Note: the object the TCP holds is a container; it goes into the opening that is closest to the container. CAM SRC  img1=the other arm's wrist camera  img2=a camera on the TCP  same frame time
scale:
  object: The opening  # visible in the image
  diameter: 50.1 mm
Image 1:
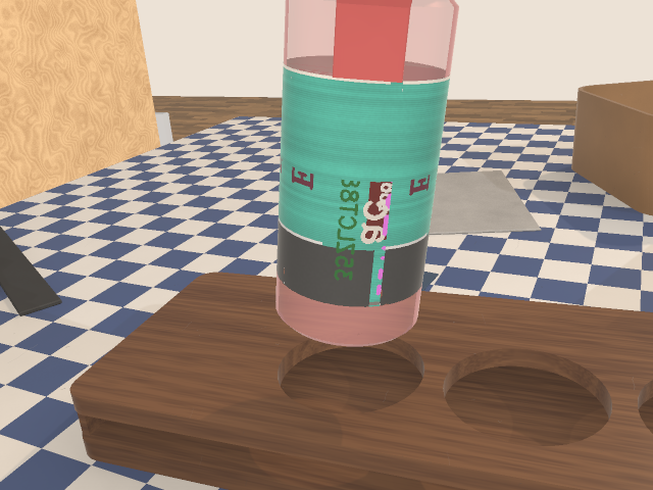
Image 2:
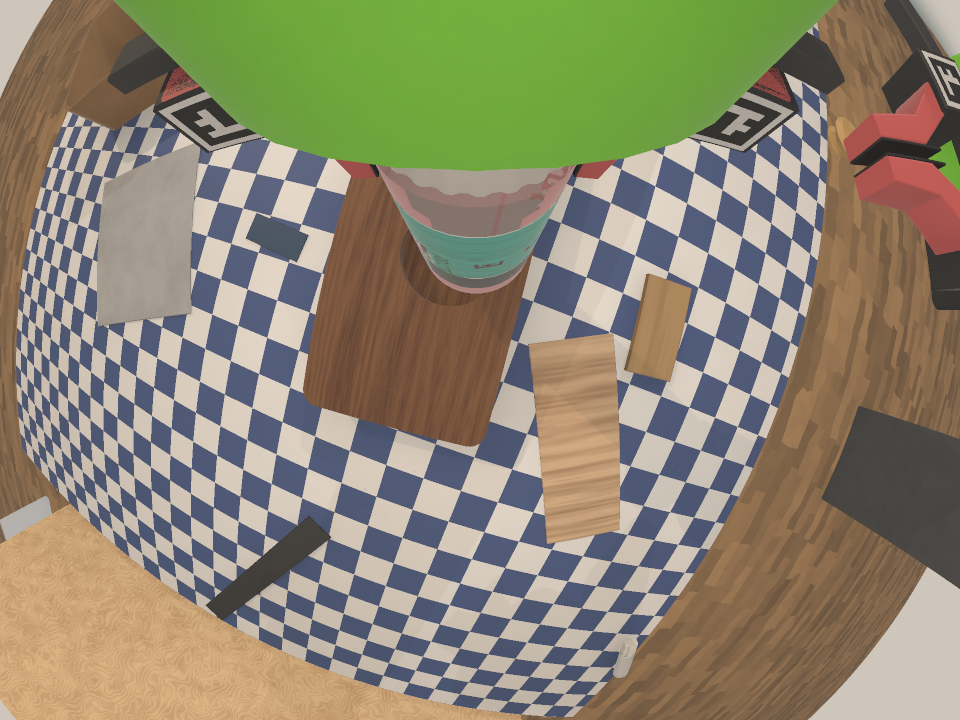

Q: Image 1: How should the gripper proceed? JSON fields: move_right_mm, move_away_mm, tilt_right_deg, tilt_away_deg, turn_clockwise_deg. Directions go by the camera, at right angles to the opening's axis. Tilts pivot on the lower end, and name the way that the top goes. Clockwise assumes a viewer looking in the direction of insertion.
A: {"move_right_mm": 0.2, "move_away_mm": 12.1, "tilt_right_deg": -7, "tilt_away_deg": 1, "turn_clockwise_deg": 0}
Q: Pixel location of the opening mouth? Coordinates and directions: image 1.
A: (350, 367)
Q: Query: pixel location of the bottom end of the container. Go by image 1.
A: (346, 311)
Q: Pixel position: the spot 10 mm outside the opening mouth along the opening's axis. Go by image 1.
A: (348, 342)
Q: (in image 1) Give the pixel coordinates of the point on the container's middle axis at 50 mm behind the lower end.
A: (359, 152)
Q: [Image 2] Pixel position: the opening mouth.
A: (451, 254)
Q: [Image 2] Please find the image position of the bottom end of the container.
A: (476, 242)
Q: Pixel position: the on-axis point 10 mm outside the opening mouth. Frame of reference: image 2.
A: (449, 251)
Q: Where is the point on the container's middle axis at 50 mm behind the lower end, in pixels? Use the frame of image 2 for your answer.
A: (476, 190)
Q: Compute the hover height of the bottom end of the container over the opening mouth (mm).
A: 28.3 mm
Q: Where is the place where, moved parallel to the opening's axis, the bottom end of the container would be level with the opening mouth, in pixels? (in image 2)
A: (476, 252)
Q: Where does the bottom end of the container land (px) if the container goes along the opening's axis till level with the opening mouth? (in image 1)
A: (351, 388)
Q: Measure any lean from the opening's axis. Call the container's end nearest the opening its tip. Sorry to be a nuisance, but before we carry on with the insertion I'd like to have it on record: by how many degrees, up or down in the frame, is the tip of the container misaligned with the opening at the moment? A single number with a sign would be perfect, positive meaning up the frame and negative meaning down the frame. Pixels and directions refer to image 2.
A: -7°
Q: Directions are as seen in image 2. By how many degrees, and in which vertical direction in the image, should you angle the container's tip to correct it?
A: 7° up
